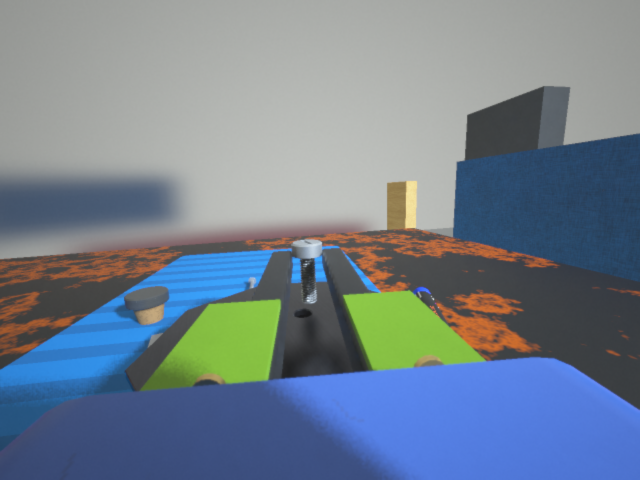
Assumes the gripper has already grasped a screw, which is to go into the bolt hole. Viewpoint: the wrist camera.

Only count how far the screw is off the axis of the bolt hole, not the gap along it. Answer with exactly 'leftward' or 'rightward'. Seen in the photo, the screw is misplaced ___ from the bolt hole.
rightward
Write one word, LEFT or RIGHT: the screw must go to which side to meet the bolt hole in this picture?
LEFT
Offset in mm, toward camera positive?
-3.4 mm
